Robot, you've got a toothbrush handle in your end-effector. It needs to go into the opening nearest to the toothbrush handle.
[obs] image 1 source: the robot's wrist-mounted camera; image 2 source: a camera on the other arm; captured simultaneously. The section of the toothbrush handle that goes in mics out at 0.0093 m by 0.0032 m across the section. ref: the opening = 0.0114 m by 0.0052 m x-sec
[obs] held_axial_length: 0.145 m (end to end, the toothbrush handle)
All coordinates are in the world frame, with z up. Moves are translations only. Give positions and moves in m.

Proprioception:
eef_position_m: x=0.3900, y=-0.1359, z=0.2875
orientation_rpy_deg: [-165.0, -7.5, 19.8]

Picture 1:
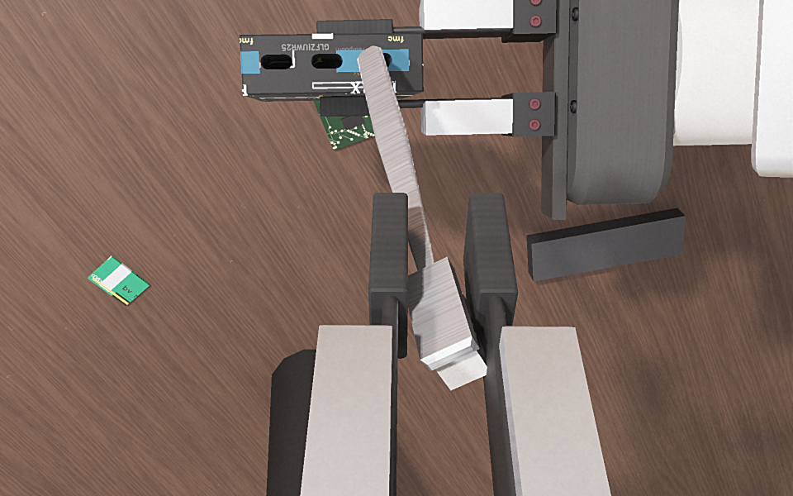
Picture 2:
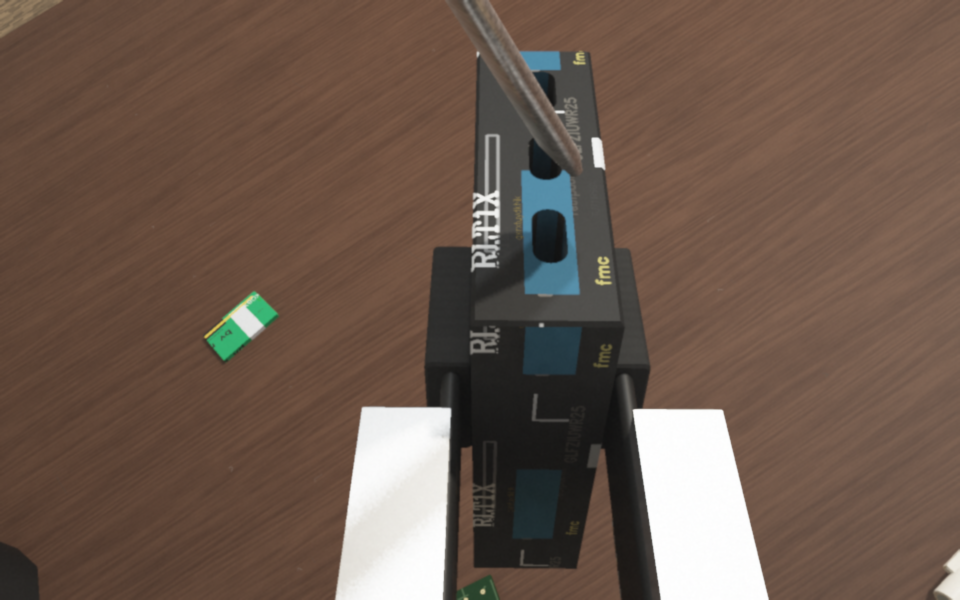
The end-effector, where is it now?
x=0.3900, y=-0.1359, z=0.2875
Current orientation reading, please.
[-165.0, -7.5, 19.8]
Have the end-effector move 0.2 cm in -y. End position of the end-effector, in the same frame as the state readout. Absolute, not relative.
x=0.3900, y=-0.1379, z=0.2875
